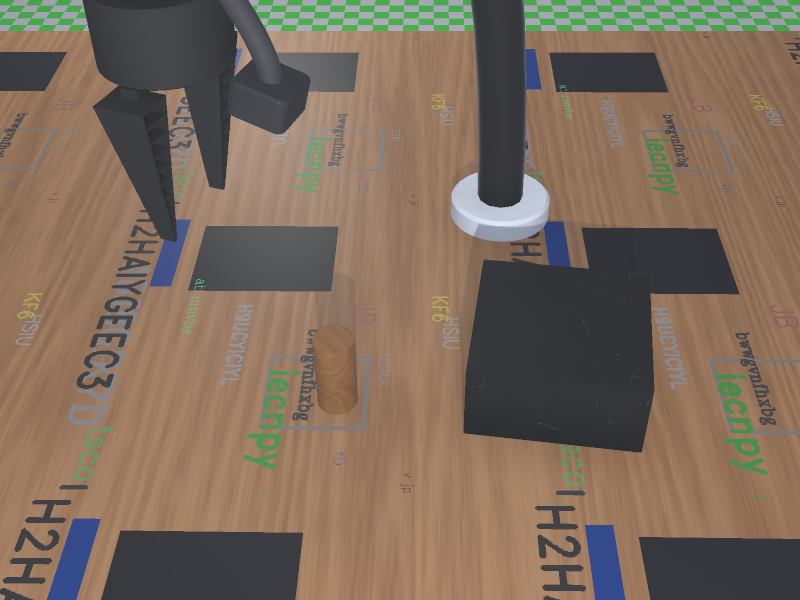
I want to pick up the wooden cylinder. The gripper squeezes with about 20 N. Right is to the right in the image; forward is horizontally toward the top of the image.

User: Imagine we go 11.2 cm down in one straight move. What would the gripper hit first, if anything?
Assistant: Nothing
